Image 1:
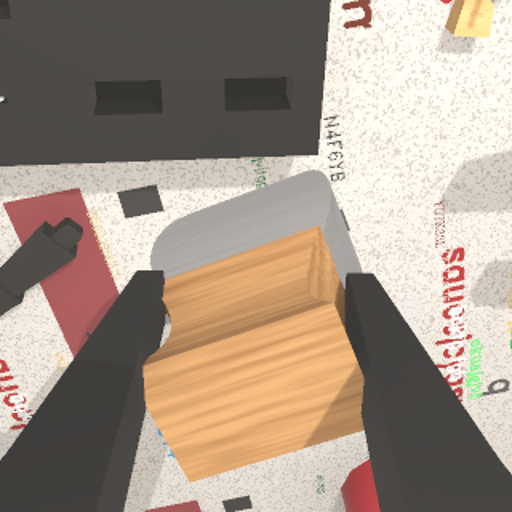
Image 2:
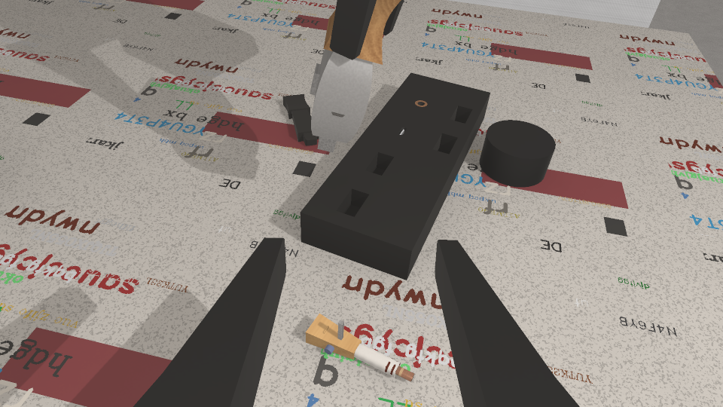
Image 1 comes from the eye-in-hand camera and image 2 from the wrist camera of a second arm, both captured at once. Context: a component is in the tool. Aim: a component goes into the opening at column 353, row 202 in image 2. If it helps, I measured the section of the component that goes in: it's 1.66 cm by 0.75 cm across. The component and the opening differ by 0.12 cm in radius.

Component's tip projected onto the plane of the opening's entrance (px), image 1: (246, 148)
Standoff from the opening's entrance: 29 mm
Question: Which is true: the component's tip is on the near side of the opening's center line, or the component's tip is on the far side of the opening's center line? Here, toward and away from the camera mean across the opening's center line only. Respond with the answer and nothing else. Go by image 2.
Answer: Far side
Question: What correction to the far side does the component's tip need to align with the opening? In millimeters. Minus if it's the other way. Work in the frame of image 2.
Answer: -10
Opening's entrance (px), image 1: (258, 94)
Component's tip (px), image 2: (326, 141)
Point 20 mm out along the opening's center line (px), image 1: (267, 127)
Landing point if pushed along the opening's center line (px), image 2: (325, 189)
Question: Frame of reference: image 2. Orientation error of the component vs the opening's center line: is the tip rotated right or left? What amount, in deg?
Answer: 12° left
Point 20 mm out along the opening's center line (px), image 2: (355, 170)
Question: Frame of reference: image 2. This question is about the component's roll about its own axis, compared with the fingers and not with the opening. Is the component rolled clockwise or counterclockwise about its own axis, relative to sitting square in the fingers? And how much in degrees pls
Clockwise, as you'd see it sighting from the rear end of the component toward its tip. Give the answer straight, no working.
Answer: 22° counterclockwise
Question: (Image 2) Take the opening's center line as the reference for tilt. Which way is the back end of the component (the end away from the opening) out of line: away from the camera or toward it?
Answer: Away from the camera
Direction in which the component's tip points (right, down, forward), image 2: [-0.27, 0.74, 0.61]
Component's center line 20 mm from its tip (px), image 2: (336, 105)
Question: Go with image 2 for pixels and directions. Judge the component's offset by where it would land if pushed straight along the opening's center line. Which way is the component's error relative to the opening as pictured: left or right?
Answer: Left
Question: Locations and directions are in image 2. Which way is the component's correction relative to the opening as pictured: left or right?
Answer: Right
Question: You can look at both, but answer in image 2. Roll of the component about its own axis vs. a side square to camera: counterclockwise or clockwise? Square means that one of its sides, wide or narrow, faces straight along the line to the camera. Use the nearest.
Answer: Counterclockwise
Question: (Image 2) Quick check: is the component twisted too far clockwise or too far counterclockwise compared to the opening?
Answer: counterclockwise
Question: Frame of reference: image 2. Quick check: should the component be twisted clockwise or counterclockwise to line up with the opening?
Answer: clockwise
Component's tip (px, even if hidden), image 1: (258, 203)
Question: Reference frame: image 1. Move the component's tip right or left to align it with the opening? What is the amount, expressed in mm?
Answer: 7 mm right
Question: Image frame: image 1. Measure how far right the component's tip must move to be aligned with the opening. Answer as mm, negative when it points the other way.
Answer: +7
